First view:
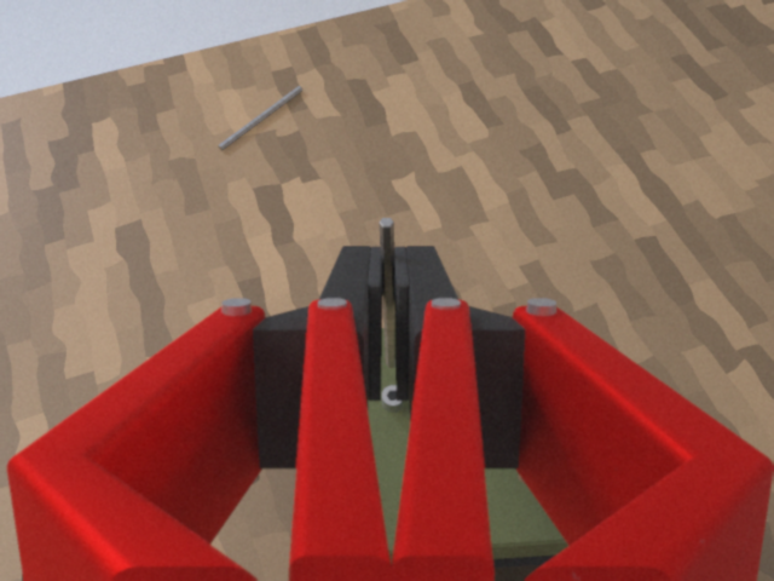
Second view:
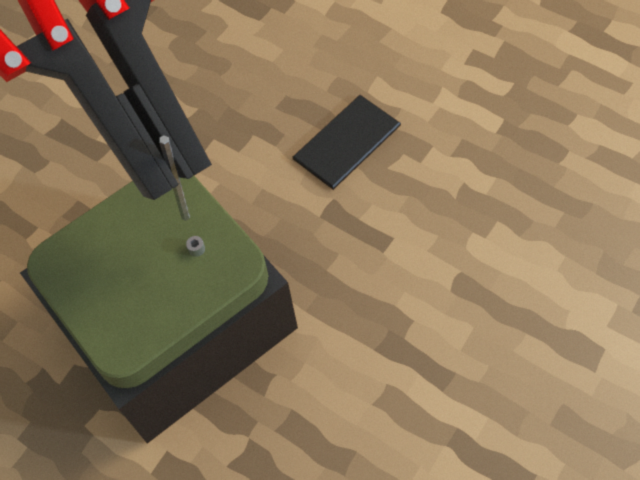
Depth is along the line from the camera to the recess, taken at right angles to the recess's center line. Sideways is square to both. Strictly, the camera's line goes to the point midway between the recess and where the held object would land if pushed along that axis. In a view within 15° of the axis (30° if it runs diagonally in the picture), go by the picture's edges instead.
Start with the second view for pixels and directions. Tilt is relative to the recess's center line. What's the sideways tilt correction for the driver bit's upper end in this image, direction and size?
Left, 3°

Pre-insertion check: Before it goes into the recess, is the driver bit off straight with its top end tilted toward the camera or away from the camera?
Its top end is tilted 5° toward the camera.

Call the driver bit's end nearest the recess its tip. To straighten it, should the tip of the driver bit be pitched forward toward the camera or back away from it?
The tip should be pitched forward toward the camera.
